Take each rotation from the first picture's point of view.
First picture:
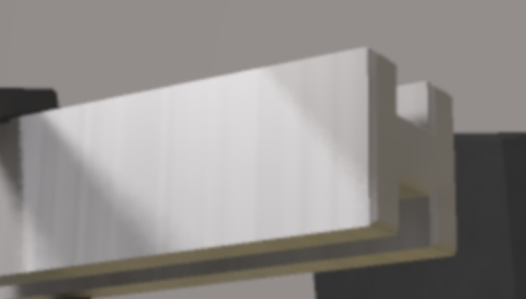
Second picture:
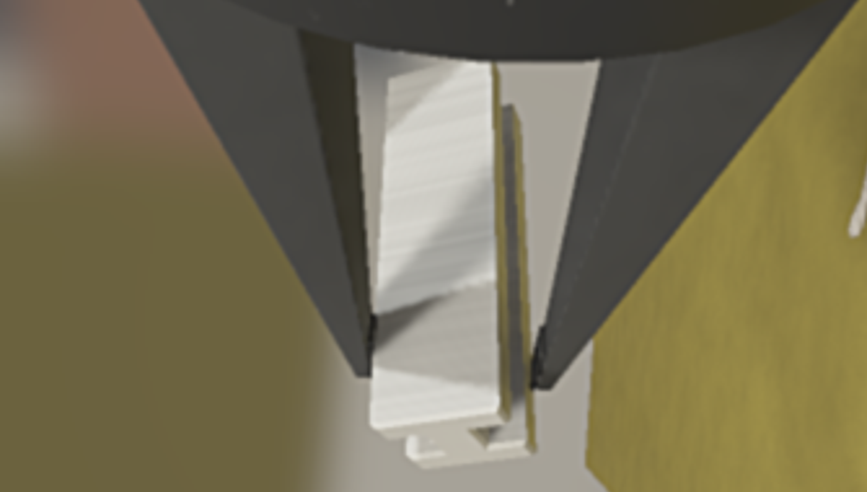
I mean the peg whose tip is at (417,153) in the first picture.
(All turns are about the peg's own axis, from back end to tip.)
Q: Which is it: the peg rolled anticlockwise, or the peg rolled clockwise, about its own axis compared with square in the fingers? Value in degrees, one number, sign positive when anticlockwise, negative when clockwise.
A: -21.9
